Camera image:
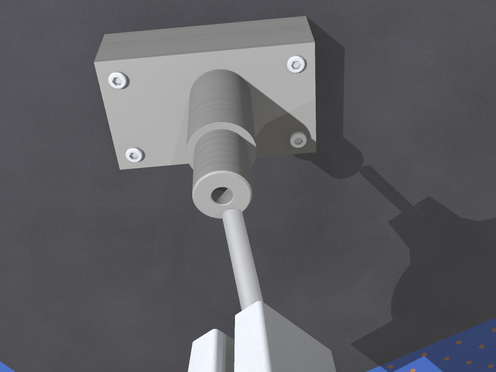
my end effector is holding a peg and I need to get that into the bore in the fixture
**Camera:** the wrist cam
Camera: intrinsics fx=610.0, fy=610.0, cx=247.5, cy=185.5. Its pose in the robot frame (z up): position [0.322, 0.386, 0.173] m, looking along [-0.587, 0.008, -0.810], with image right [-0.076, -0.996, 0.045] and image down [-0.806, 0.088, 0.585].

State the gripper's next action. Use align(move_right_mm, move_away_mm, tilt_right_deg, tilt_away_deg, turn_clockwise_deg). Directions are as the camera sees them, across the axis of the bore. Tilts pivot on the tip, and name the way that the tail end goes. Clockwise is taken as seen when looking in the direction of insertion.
align(-1.9, 1.8, -8, -14, 0)

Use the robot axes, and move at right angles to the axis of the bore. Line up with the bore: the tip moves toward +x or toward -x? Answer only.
-x

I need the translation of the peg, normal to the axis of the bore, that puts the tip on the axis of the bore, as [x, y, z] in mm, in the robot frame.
[-1.6, 2.0, 0.0]

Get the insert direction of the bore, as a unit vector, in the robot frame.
[0.00, 0.00, -1.00]
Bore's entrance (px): (222, 196)
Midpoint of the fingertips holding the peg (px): (262, 347)
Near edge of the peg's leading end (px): (231, 208)
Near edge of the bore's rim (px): (222, 187)
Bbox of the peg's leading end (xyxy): [225, 207, 238, 216]
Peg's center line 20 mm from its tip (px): (249, 294)
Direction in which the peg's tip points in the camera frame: [-0.19, -0.75, 0.63]
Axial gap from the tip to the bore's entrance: 0.80 cm
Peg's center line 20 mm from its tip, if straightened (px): (234, 279)
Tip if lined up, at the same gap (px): (222, 218)
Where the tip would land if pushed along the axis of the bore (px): (230, 189)
